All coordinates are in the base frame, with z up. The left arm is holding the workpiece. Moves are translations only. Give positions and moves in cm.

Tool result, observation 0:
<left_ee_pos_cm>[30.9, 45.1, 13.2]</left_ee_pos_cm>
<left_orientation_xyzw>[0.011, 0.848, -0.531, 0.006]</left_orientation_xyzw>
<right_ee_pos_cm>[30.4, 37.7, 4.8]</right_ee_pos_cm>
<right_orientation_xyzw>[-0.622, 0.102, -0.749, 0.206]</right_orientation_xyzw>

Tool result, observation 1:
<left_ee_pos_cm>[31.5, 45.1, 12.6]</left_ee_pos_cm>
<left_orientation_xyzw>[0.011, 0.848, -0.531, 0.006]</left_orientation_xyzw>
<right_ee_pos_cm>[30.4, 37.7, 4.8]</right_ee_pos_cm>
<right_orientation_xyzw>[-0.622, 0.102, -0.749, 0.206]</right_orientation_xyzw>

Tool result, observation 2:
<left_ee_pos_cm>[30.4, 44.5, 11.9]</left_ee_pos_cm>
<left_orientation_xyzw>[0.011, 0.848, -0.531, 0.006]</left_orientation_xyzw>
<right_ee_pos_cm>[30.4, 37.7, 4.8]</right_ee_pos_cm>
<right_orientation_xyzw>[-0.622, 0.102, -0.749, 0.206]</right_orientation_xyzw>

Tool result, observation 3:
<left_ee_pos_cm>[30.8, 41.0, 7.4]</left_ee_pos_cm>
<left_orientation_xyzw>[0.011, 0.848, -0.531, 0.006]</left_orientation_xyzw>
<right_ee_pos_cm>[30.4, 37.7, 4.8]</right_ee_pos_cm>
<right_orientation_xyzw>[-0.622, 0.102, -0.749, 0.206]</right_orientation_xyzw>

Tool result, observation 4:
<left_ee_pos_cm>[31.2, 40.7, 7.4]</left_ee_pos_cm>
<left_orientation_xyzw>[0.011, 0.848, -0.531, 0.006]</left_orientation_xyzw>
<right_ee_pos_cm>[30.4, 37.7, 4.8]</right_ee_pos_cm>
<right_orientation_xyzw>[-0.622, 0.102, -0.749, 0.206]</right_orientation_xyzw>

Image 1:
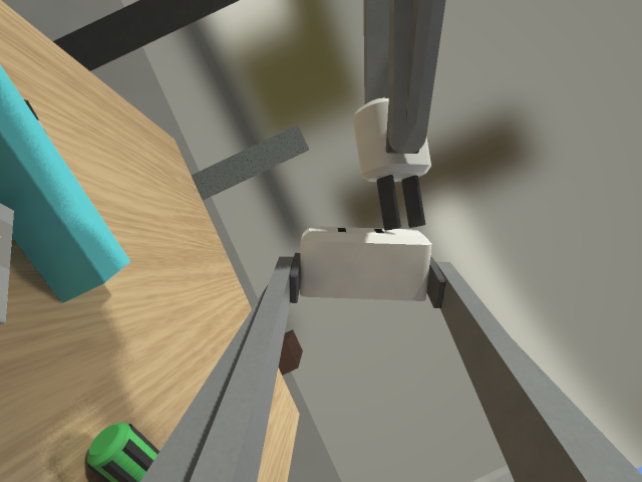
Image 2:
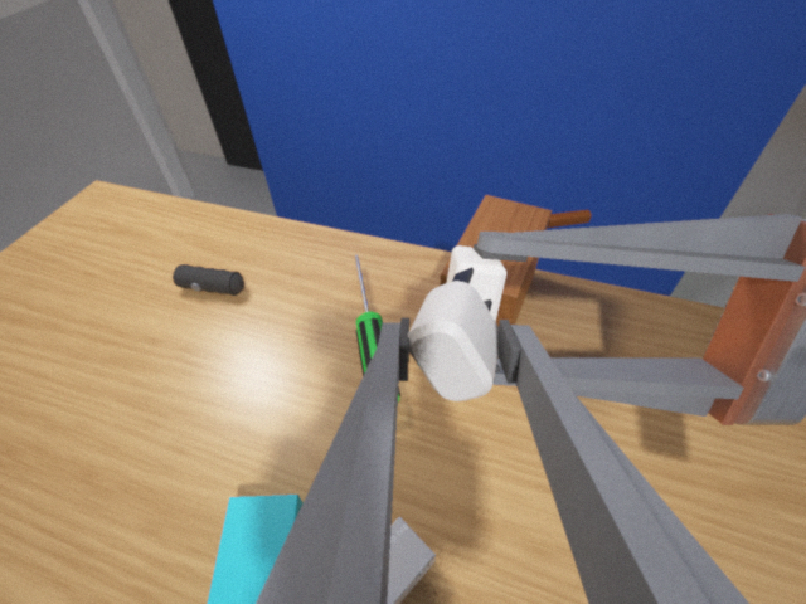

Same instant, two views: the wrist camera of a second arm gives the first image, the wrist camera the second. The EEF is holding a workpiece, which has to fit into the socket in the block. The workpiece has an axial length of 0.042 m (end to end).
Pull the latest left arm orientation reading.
[0.011, 0.848, -0.531, 0.006]
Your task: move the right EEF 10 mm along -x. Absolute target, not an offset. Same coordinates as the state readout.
[29.4, 37.7, 4.8]
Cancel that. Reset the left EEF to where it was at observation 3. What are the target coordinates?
[30.8, 41.0, 7.4]
